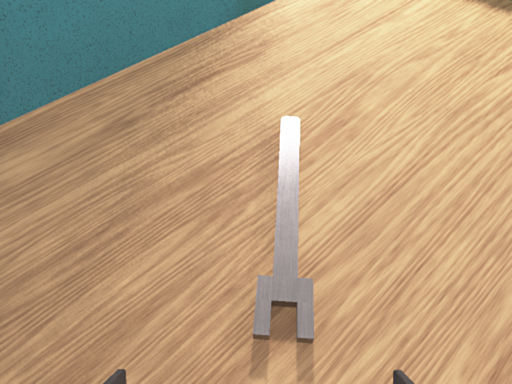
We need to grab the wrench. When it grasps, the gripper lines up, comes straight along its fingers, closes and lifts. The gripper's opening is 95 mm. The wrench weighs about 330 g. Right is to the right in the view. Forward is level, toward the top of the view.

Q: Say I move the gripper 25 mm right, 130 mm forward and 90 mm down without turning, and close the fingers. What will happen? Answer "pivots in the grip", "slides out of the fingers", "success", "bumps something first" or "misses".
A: success

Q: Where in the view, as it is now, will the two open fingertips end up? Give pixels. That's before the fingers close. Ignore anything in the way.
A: (231, 217) and (353, 216)

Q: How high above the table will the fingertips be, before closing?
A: 10 mm
